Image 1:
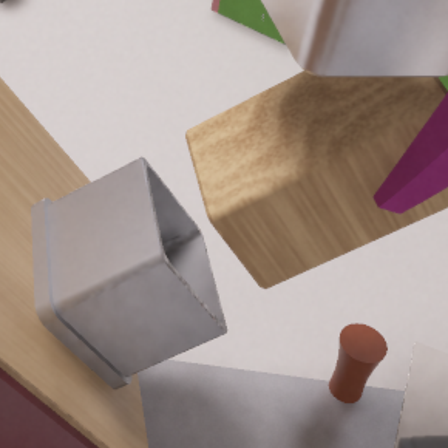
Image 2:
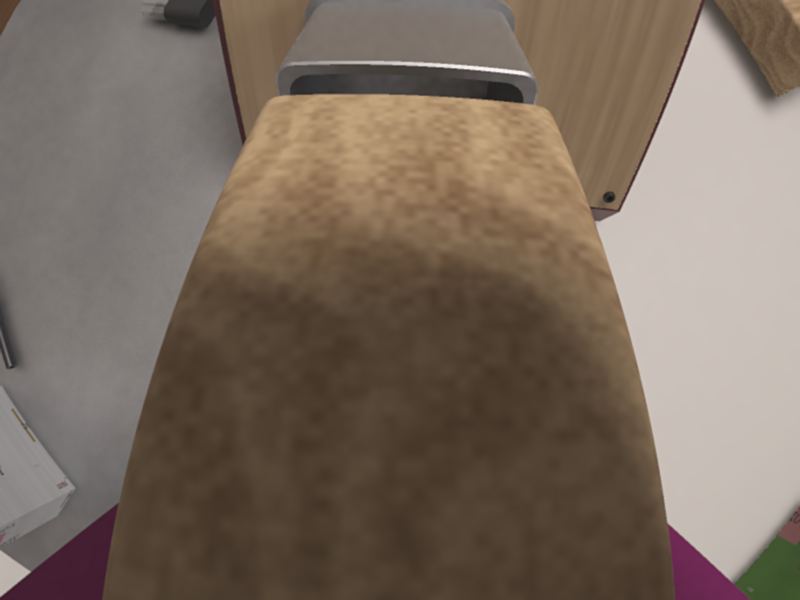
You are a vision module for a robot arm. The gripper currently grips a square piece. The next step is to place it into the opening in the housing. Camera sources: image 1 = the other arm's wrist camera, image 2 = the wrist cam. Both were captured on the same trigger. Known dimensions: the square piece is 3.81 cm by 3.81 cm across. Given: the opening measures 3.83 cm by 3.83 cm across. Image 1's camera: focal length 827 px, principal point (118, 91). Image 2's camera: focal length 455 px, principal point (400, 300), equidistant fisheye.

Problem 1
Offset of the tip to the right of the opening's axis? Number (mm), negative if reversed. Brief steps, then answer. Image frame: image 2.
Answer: Tip at (404, 203), opening at (403, 169)
Gap along the axis ≈ 15.3 mm
Pushed straight in, it lands at (406, 146)
Its miss has a component of 2.5 px right
Scale that way ≈ 5.6 px/mm
Offset = 2.5 / 5.6 = 0.4 mm
Answer: 0.4
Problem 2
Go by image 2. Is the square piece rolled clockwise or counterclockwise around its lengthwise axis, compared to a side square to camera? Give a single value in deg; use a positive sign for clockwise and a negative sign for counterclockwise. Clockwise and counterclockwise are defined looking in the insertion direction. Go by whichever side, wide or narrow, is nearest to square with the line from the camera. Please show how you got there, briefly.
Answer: Across its tip, its midline runs from (288, 201) to (520, 210)
Square to the camera, that would run from (288, 201) to (520, 210)
So it's rolled about 0°
Answer: 0
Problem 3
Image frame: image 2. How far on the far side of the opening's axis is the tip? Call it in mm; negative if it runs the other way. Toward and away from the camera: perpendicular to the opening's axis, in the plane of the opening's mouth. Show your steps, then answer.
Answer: Image 2: tip at (404, 203), opening at (403, 169)
Image 1: tip at (222, 210), opening at (184, 242)
Let g be the gap along the axis, d the offset away from image 2's camera, and s the offset to the right in image 2
s ≈ 0.4 mm
In image 2 it looks 5.2 mm out along the axis: 0.61 g + 0.8 d = 5.2
In image 1 it looks 14.1 mm out along the axis: 0.97 g + 0.17 d + 0.16 s = 14.1
Solving: g = 15.4 mm, d = -5.2 mm
Answer: -5.2
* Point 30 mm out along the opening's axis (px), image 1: (274, 200)
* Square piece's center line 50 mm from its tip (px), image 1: (381, 134)
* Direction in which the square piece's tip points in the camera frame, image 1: [-0.86, 0.46, 0.22]
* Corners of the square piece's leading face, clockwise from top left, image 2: (269, 100), (547, 110), (499, 282), (304, 274)
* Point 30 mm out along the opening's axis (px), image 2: (397, 302)
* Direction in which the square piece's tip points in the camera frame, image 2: [0.03, -0.81, 0.59]
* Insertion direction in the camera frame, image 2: [0.03, -0.81, 0.59]
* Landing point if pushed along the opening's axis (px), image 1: (176, 232)
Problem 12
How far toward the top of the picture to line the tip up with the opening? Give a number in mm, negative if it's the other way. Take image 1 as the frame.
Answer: -3.9
